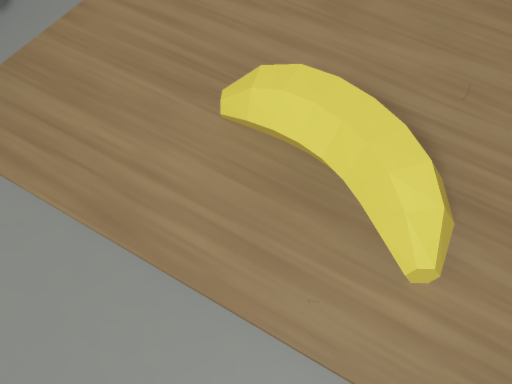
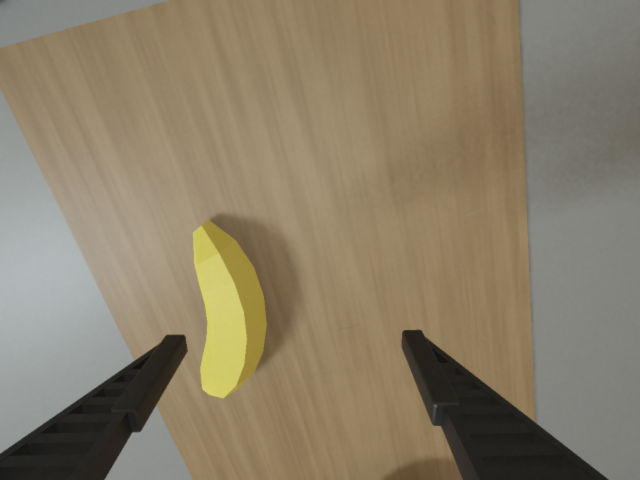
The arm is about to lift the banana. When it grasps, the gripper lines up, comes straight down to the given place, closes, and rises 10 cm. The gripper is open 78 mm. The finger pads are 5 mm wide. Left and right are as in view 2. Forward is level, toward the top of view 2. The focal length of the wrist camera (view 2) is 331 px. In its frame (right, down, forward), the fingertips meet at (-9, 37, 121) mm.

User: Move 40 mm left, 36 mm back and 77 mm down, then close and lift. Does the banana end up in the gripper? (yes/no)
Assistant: yes

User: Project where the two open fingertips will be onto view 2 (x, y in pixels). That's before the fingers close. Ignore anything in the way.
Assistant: (174, 318) and (301, 315)

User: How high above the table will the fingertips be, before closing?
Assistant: 7 mm
